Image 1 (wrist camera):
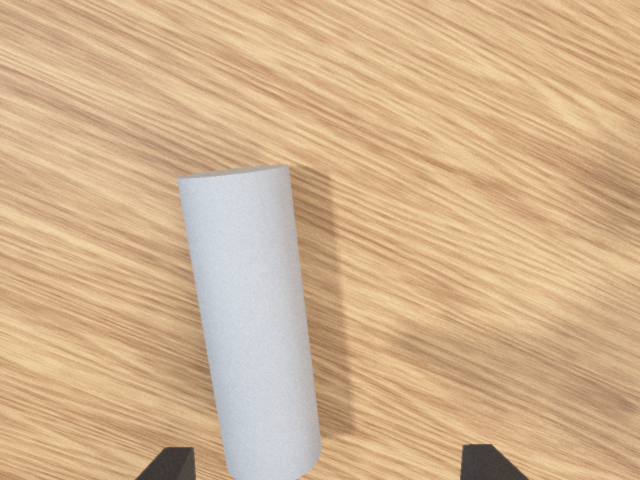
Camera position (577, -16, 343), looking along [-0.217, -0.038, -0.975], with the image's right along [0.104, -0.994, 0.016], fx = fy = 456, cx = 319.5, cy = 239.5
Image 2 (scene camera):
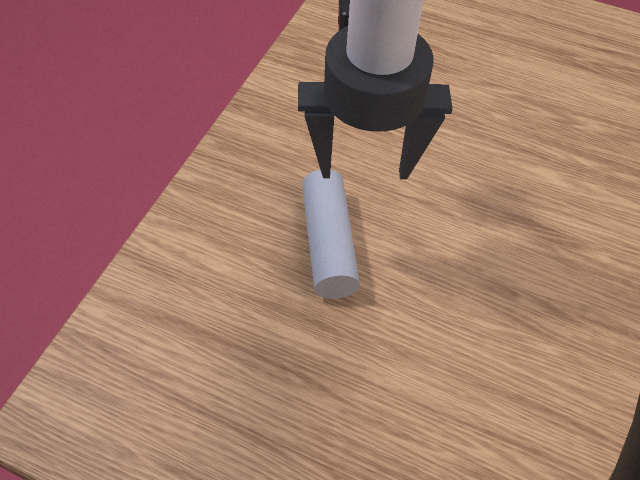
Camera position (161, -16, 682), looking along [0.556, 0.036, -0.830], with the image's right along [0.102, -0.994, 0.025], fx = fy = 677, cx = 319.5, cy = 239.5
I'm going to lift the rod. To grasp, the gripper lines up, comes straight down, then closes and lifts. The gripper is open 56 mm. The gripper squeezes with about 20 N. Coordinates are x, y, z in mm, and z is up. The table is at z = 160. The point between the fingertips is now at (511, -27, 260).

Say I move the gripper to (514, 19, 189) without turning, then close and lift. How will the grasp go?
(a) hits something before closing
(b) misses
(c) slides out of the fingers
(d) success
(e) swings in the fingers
a

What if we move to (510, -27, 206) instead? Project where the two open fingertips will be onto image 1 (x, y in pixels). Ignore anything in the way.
(237, 349) and (408, 348)

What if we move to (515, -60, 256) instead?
(355, 448) and (608, 445)

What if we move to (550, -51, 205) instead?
(325, 239) and (503, 239)

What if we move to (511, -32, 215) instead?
(250, 364) and (431, 362)
